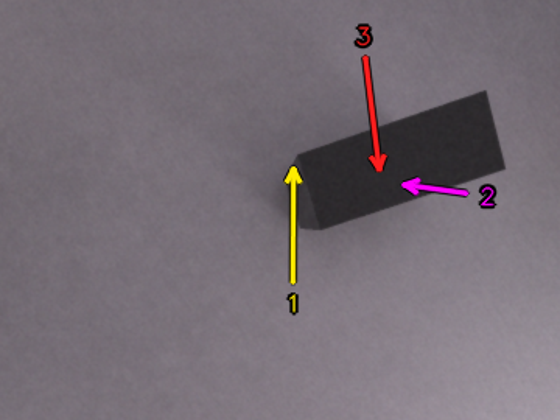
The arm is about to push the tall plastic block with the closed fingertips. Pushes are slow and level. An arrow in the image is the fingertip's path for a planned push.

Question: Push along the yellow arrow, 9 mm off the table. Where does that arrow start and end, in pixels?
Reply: From (293, 282) to (293, 169)

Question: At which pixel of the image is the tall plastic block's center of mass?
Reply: (372, 174)

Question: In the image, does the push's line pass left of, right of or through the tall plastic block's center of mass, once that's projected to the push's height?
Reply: Left of it

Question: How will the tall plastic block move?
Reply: It slides, and turns clockwise by about 40° (seen from above).
